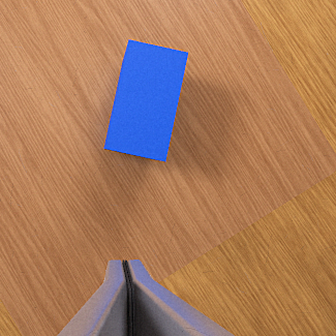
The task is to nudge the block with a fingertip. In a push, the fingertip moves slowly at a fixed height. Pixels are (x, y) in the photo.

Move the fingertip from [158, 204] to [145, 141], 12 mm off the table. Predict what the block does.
It slides along with almost no turn.
